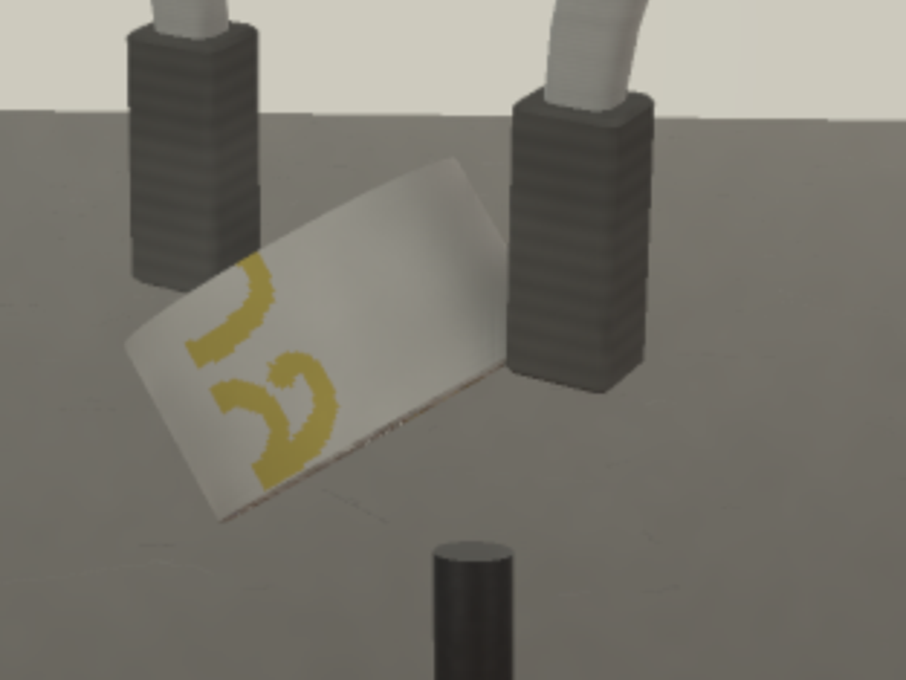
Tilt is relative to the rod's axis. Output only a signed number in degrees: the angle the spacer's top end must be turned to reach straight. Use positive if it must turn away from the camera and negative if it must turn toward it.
-12
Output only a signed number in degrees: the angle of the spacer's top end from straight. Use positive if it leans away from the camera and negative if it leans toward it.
12
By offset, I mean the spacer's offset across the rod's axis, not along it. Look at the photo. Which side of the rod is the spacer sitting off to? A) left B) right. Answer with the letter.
A
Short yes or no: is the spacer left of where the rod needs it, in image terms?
Yes
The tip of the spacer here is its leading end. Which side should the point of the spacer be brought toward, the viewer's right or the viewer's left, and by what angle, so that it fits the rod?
The viewer's left, 29°
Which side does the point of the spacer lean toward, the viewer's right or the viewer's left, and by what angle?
The viewer's right, 29°
